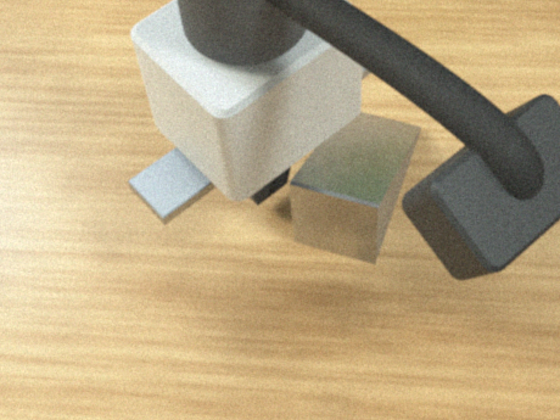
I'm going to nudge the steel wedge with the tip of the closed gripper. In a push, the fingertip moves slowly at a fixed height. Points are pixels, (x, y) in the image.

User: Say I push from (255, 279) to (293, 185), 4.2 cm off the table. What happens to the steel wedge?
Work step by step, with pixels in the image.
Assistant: In the image, it goes mostly up.
The center of mass is at (352, 184). Projected to the push's height, it's at (352, 153).
The push's line passes left of the center of mass.
Pushing up, left of the center of mass, turns it clockwise.
Answer: It slides, and turns clockwise by about 15° (seen from above).
